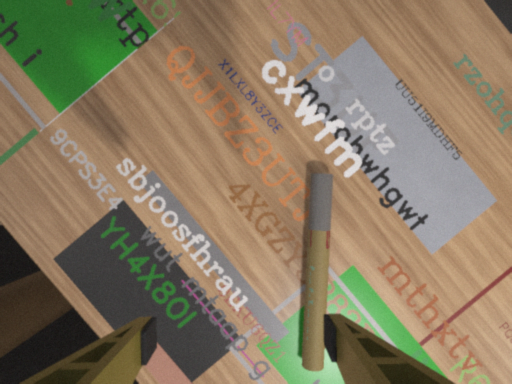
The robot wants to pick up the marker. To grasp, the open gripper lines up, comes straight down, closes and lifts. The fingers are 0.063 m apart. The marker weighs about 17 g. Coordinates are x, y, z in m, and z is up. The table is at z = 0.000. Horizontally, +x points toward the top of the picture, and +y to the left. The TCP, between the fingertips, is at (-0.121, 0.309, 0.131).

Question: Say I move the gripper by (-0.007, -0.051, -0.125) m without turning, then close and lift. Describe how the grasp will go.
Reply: It's held firmly, and lifts cleanly.

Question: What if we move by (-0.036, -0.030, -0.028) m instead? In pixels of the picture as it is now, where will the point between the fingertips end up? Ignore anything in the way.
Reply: (306, 382)

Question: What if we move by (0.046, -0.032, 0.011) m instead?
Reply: (333, 210)
